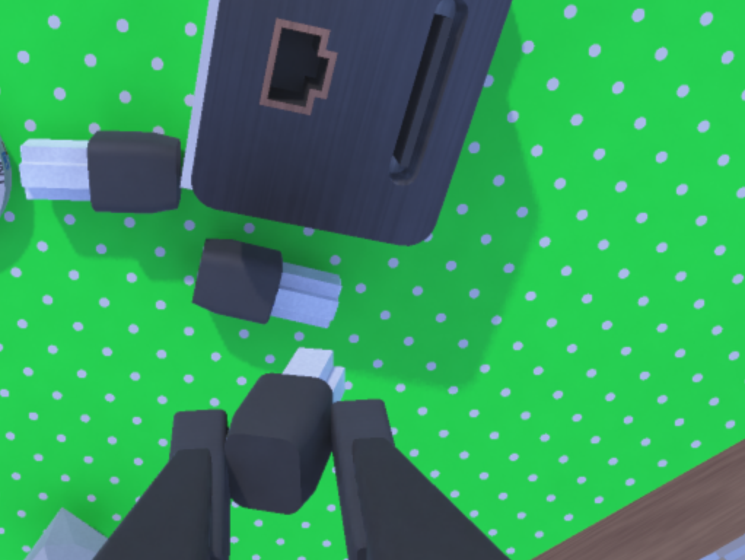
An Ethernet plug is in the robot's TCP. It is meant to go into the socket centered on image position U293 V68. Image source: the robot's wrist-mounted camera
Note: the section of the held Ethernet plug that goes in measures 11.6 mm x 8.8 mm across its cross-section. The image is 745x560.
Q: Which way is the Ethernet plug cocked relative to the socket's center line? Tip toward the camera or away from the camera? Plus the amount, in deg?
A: away, 6°

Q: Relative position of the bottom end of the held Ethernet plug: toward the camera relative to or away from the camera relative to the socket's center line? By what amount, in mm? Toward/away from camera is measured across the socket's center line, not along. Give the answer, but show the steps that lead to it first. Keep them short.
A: Tip at (316, 375), socket at (293, 68)
Gap along the axis ≈ 18.7 mm
Pushed straight in, it lands at (310, 331)
Its miss has a component of 259.1 px away from the camera
Scale that way ≈ 4.91 px/mm
Offset = 259.1 / 4.91 = 52.8 mm
Answer: away, 52.8 mm

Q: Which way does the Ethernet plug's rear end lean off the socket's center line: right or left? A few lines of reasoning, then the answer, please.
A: Tip at (316, 375)
30 mm back along its center line: (270, 461)
If it were straight, that would be at (330, 474)
The difference has a component of 57.2 px left
At about 6.36 px/mm, that's 57.2 / 6.36 = 9.0 mm
Its rear end leans asin(9.0 / 30) = 17° that way, so its tip points right
Answer: left

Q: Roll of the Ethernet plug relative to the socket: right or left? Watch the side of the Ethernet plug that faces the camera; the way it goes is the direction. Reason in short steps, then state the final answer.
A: Across its tip, its midline runs from (294, 373) to (339, 378)
Matched to the socket, that would run from (295, 368) to (338, 383)
So it's rolled about 16° left
Answer: left
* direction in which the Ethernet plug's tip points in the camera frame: [0.32, -0.43, 0.84]
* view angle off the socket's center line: 8°
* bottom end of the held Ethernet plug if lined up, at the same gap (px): (299, 85)
